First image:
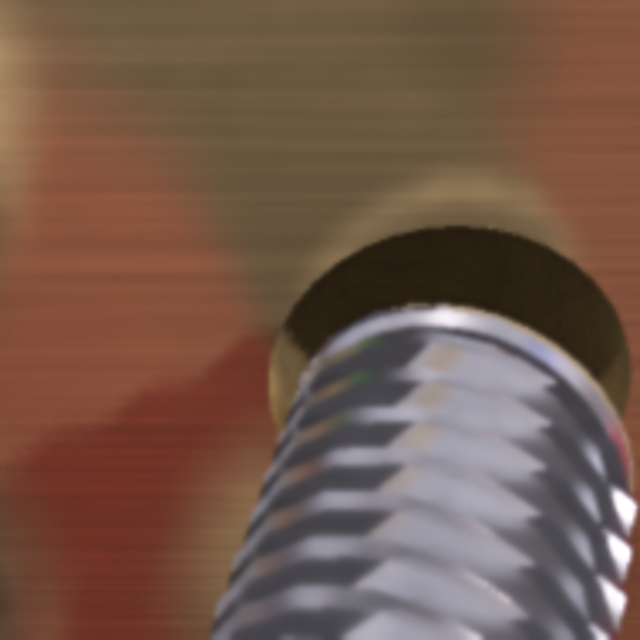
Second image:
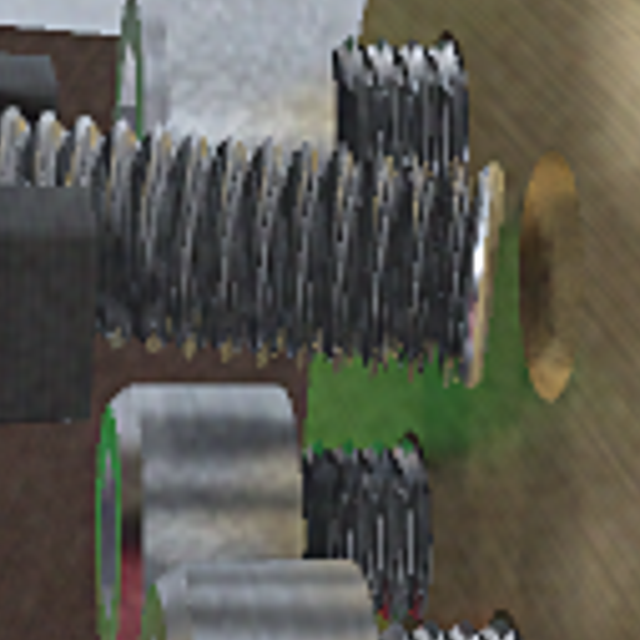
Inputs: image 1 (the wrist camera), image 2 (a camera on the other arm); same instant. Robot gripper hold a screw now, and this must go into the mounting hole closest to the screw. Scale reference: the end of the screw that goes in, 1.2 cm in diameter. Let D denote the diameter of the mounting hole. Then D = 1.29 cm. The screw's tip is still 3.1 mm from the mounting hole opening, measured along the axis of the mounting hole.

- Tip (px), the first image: [462, 445]
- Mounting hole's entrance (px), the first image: [449, 381]
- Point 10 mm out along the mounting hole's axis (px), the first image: [492, 601]
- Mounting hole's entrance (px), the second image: [549, 274]
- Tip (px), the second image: [491, 276]
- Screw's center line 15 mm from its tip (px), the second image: [202, 243]
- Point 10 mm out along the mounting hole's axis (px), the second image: [358, 272]
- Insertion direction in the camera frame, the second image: [0.97, 0.01, 0.23]
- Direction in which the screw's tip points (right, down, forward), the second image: [0.99, 0.11, -0.05]
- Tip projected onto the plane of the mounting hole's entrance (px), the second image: [549, 277]
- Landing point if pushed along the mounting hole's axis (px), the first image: [450, 383]
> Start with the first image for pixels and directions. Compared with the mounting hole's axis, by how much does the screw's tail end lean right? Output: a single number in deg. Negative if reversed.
-17
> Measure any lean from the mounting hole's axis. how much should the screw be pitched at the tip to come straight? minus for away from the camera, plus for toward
+4°
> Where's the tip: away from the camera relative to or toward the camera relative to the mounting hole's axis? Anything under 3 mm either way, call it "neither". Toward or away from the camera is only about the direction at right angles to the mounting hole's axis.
neither
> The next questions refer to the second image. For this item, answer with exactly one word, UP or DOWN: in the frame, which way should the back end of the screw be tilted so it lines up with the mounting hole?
DOWN
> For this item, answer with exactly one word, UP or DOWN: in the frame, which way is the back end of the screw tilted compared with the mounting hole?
UP
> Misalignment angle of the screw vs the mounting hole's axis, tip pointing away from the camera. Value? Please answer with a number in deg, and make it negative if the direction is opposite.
-16
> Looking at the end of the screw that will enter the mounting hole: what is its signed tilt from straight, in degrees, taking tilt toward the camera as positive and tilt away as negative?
16°
